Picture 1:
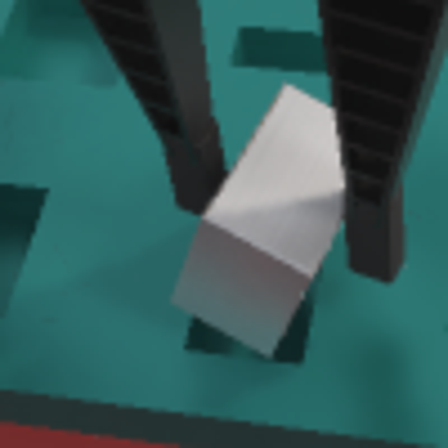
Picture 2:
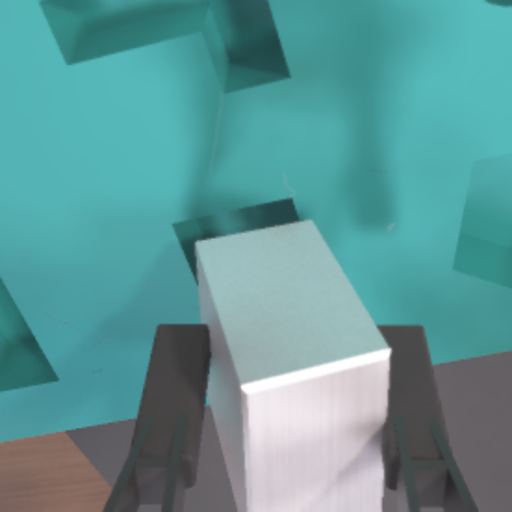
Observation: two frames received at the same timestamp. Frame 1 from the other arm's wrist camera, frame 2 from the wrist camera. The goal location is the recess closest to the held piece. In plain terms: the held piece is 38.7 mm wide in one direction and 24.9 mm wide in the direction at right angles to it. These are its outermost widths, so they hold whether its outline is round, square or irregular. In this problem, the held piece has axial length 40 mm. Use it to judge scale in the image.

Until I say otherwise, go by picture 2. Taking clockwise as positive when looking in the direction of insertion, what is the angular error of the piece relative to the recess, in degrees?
15°

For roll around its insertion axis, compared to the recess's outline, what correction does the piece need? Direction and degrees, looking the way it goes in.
Counterclockwise 15°

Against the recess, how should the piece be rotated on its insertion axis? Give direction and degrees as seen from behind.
Anticlockwise 15°

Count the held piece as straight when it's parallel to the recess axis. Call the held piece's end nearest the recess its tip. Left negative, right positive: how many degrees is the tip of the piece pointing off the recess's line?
-17°

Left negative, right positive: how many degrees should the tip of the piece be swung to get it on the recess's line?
17°

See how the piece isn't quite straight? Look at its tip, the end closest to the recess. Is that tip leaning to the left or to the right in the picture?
Left

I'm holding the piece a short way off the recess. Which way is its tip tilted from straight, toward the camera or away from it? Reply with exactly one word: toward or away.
away

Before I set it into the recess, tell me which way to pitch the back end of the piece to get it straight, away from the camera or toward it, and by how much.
Away from the camera by 5°
